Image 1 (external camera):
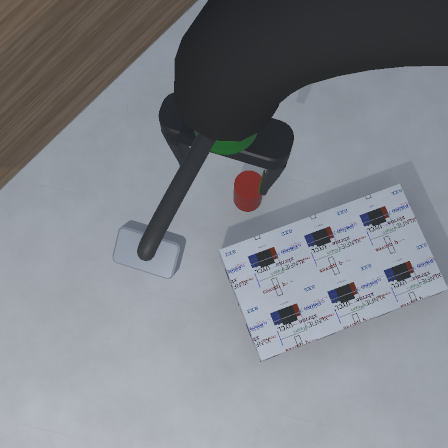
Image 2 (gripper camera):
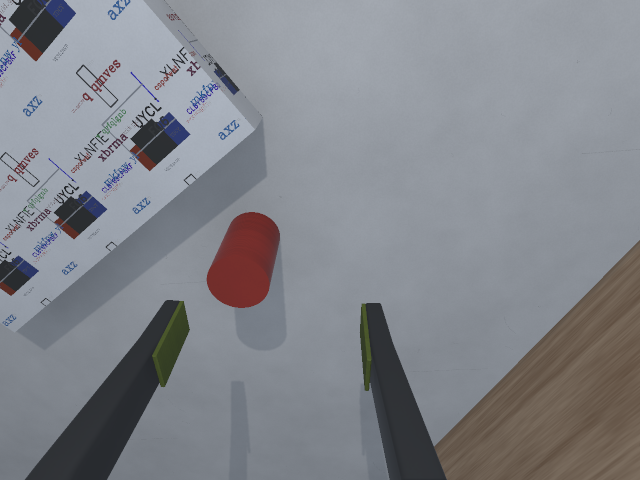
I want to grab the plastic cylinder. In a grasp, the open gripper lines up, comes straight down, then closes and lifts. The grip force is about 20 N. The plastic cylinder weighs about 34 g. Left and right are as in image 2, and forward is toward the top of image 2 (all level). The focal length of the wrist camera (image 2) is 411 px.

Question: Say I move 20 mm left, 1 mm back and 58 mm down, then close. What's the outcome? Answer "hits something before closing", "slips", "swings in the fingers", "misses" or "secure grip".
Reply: secure grip

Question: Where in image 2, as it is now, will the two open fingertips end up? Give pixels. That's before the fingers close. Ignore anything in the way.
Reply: (182, 245) and (315, 246)

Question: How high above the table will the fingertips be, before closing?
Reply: 27 mm

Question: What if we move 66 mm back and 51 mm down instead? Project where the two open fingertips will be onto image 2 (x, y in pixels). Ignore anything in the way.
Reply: (230, 345) and (349, 347)

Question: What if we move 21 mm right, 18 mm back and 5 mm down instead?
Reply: (244, 340) and (406, 343)

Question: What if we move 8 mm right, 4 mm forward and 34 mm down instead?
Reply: (224, 262) and (373, 263)

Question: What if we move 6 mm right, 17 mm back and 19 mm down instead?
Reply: (217, 316) and (368, 319)

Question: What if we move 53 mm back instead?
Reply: (205, 401) and (354, 404)

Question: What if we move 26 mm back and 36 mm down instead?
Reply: (216, 307) and (353, 309)

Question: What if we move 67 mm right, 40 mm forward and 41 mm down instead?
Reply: (349, 187) and (510, 188)
